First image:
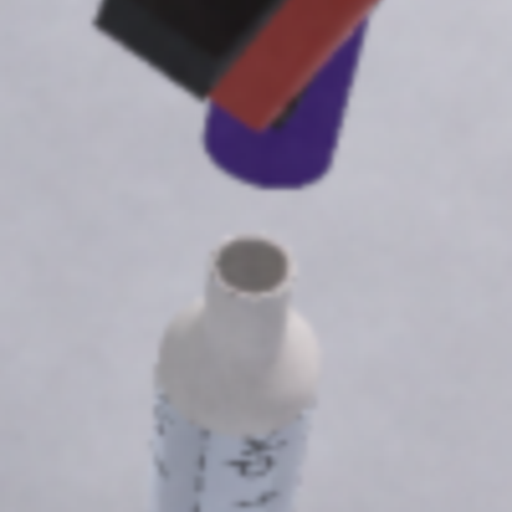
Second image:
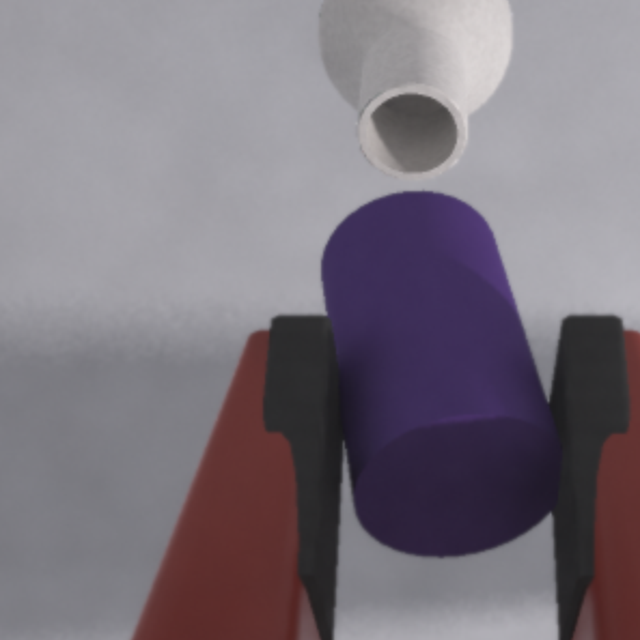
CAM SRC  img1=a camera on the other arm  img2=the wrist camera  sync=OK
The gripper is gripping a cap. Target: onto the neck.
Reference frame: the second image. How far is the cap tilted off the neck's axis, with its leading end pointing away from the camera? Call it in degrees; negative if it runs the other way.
0
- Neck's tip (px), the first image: [252, 265]
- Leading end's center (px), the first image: [267, 148]
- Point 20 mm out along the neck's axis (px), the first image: [264, 170]
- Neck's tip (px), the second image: [412, 134]
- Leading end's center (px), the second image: [409, 263]
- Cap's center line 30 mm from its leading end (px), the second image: [460, 487]
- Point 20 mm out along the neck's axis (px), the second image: [408, 238]
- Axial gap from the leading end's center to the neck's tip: 24.3 mm
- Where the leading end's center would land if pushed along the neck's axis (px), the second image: [413, 134]
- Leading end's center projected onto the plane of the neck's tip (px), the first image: [252, 264]
